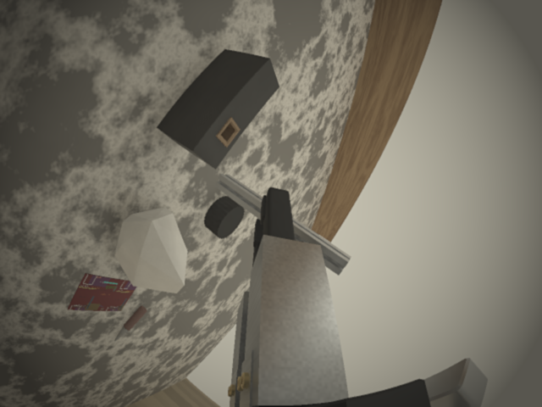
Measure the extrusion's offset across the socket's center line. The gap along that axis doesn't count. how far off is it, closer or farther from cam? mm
farther, 8.6 mm
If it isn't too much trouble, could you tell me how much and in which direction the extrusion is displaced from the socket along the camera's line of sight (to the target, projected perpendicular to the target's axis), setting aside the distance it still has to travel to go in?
8.6 mm away from the camera
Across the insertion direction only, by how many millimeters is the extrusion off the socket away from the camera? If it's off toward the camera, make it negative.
+8.6 mm
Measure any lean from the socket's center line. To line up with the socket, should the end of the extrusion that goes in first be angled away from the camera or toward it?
toward
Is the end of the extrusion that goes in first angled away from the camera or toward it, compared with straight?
away
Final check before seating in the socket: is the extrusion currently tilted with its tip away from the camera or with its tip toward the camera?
It is tilted with its tip 4° away from the camera.
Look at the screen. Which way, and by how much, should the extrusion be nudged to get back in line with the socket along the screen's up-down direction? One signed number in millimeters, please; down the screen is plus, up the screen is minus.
-32.1 mm
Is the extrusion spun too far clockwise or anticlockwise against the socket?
anticlockwise
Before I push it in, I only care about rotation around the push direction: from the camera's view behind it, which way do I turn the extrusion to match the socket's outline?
Clockwise
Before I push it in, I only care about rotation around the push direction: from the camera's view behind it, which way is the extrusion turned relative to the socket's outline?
Counterclockwise
